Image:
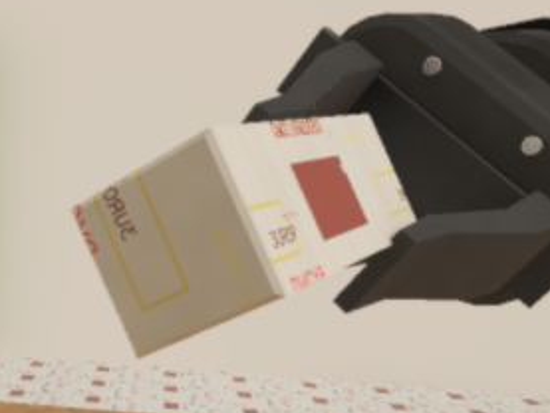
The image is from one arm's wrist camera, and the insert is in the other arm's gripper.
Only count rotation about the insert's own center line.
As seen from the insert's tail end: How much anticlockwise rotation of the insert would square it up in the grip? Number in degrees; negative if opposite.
-24
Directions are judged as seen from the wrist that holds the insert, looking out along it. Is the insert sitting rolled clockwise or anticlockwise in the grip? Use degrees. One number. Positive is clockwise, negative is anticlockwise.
-24
